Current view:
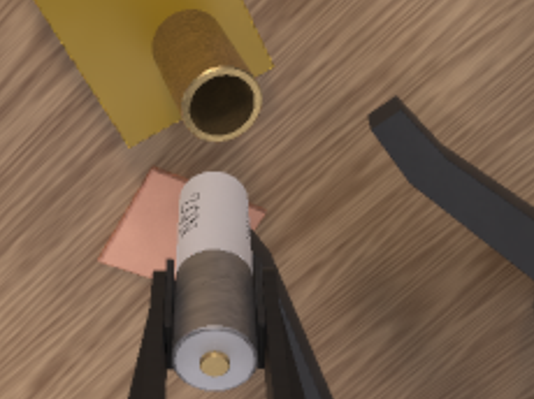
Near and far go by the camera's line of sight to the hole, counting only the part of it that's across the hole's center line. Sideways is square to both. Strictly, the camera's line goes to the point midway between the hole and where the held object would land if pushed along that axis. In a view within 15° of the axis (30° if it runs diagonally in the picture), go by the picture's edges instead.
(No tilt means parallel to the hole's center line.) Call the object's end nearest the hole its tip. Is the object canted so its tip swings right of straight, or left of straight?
Right
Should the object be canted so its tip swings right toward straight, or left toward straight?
Left
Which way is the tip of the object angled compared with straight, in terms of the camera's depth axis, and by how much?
Away from the camera, 6.8°
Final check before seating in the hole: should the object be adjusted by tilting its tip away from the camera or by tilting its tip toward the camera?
It should be adjusted by tilting its tip 6.8° toward the camera.
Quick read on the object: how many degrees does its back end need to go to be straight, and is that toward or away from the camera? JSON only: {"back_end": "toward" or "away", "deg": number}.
{"back_end": "away", "deg": 6.8}
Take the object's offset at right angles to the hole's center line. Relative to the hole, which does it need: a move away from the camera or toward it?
toward
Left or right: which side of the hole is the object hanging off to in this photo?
left
